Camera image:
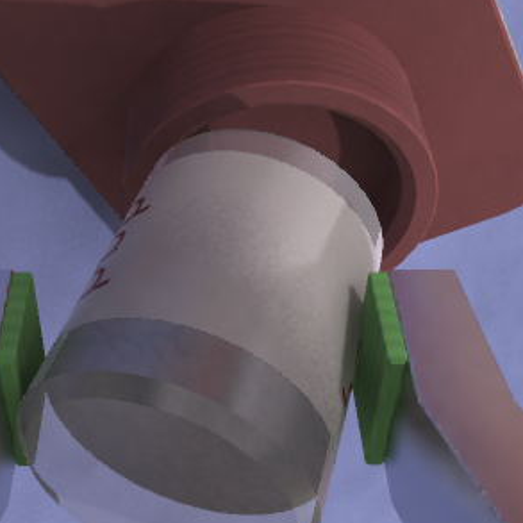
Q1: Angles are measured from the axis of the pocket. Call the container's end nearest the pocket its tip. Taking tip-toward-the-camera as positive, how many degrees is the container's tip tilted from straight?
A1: -4 degrees
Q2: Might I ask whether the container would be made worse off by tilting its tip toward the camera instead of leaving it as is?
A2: No
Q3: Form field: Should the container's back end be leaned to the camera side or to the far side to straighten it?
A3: The back end should be leaned 4° to the far side.
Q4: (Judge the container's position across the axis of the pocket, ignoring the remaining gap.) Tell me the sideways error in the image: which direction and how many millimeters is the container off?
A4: Left, 2.7 mm
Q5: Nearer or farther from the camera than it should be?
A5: nearer
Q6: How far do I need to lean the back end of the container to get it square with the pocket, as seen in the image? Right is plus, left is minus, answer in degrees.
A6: 18°
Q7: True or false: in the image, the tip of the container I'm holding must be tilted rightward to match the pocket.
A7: False
